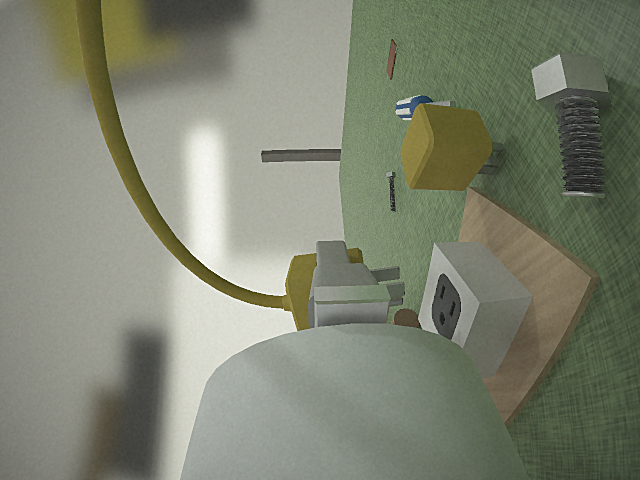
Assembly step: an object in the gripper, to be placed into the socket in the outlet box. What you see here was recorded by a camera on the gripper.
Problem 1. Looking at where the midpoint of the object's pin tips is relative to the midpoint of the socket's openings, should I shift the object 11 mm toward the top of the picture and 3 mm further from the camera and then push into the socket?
No. That move goes the wrong way. Tilt the object's tail end 4.5° toward the top of the picture and 10.1° nearer to the camera, pivoting on its tip. Move the object 11 mm toward the bottom of the picture and 3 mm further from the camera. Then slide it straight in.
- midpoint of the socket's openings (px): (444, 309)
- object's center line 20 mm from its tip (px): (357, 295)
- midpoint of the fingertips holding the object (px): (329, 294)
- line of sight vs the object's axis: 82.7°
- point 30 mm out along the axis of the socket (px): (383, 314)
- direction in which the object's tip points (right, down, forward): [0.98, -0.13, -0.12]
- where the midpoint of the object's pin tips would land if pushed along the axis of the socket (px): (445, 286)
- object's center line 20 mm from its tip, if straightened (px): (358, 291)
